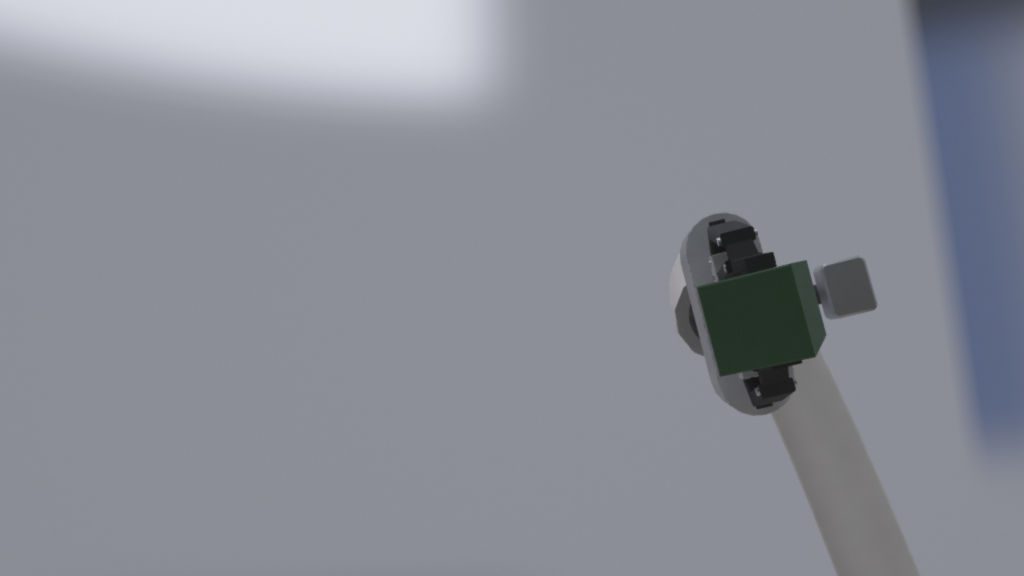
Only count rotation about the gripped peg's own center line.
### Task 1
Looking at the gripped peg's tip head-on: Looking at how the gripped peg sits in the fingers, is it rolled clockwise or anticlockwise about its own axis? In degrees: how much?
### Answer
0°
